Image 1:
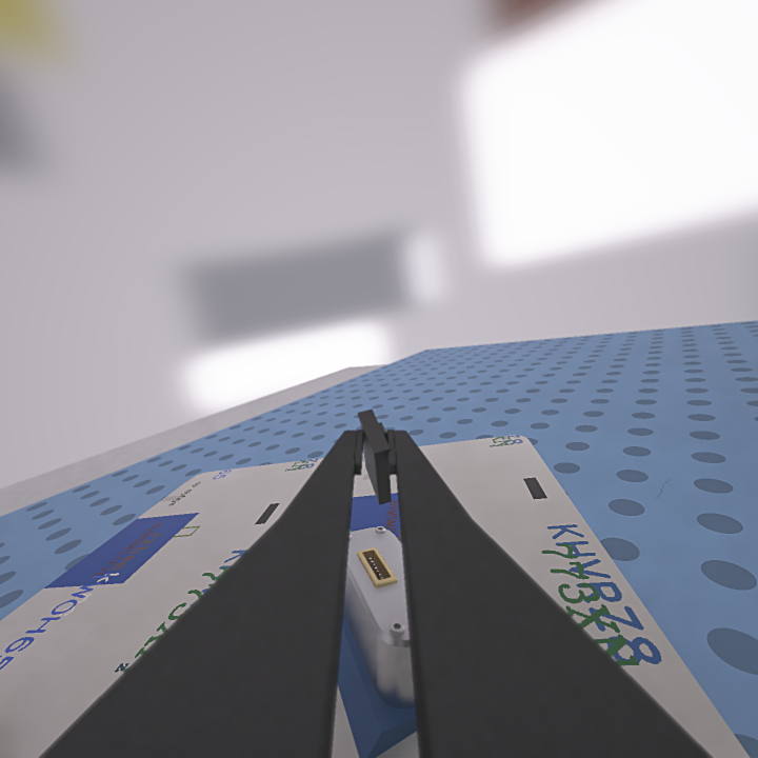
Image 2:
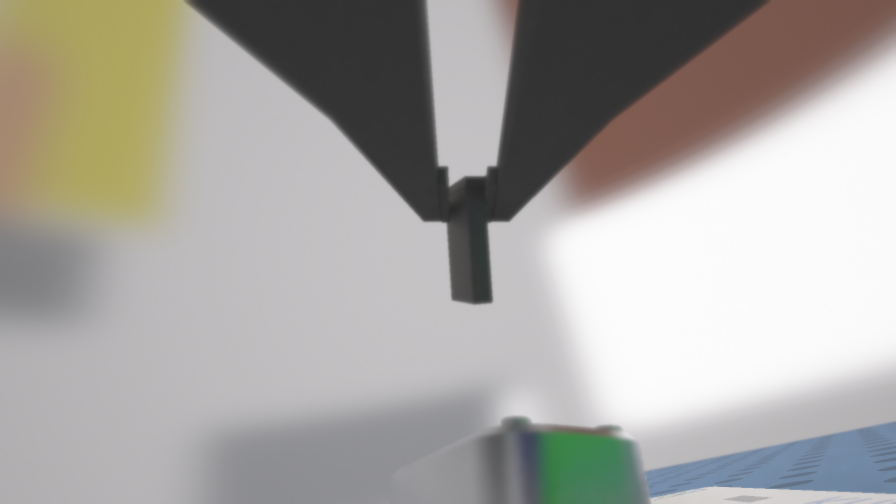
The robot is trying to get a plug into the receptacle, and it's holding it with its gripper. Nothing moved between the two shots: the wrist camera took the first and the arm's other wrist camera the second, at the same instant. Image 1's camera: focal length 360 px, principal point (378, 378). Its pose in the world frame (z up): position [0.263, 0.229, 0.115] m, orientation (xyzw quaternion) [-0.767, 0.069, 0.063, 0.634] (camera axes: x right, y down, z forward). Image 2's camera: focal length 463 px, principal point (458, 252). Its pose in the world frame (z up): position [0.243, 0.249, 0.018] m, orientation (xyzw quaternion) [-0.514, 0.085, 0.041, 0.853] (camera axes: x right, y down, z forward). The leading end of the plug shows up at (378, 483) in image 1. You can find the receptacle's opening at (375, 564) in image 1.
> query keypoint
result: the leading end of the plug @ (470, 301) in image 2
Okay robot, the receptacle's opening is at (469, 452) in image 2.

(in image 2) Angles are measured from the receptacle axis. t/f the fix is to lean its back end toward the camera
false
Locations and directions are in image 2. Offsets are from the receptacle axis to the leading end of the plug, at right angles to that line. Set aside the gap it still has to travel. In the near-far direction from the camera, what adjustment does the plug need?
Move it farther from the camera.
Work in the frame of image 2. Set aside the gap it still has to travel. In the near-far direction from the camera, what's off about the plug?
It's too near the camera.
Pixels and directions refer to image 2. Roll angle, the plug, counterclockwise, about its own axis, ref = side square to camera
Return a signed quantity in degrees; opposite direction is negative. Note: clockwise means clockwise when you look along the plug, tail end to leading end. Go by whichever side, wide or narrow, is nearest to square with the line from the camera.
18
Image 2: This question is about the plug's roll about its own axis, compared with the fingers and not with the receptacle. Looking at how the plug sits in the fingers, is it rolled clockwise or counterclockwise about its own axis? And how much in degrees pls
17° counterclockwise
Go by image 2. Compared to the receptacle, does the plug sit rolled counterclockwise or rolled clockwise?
clockwise
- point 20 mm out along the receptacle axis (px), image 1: (376, 512)
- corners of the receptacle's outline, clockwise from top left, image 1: (361, 552), (373, 549), (391, 577), (378, 580)
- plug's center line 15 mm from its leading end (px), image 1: (375, 455)
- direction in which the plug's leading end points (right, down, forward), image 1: [0.06, 0.80, 0.60]
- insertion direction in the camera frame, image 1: [0.00, 0.99, 0.12]
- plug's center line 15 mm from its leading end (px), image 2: (466, 235)
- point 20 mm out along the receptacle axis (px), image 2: (468, 352)
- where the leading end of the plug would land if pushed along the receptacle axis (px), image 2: (473, 450)
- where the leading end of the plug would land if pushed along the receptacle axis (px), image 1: (378, 566)
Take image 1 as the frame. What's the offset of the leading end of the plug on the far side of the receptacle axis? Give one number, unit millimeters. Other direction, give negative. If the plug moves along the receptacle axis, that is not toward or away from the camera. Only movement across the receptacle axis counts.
-1.6
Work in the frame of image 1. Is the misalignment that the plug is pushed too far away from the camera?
No
